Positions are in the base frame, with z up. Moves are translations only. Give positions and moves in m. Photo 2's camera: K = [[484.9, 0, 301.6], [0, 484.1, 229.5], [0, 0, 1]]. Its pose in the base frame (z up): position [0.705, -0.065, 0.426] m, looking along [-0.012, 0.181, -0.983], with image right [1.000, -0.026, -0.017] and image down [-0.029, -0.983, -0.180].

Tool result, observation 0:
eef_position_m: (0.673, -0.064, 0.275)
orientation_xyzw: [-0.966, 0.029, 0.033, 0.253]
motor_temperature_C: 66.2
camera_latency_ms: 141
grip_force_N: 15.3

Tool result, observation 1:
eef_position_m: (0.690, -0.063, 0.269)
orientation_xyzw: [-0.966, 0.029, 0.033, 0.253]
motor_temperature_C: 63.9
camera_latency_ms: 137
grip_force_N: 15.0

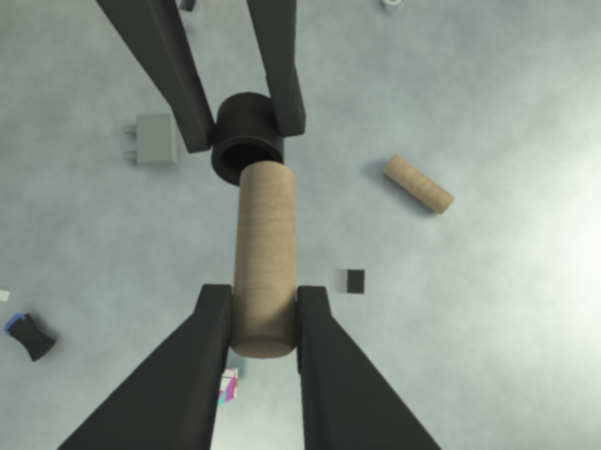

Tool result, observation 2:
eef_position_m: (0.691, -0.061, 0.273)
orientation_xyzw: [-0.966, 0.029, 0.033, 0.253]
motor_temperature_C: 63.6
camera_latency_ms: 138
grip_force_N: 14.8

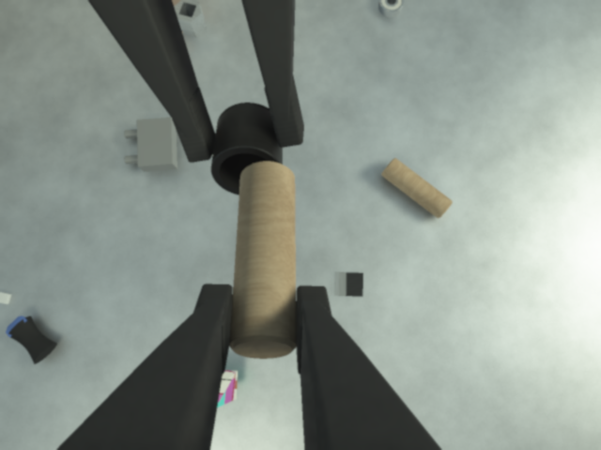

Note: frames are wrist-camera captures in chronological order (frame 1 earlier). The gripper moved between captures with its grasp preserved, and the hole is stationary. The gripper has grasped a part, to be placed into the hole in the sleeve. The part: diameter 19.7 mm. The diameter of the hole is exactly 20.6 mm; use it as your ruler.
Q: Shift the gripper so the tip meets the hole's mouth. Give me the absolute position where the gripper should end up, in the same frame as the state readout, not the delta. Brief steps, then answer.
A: Now at (0.691, -0.061, 0.273)
Move by (-0.008, 0.003, -0.006)
x: 0.691 - 0.008 = 0.683
y: -0.061 + 0.003 = -0.058
z: 0.273 - 0.006 = 0.267
So: (0.683, -0.058, 0.267)

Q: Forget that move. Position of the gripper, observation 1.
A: (0.690, -0.063, 0.269)
